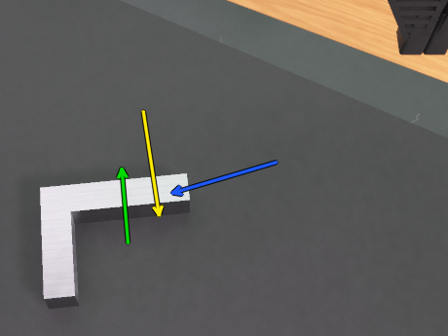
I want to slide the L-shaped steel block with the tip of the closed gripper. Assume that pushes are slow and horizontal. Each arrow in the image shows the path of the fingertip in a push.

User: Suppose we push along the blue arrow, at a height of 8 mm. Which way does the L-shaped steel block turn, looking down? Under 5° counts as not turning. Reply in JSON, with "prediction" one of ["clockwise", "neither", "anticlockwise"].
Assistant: {"prediction": "neither"}
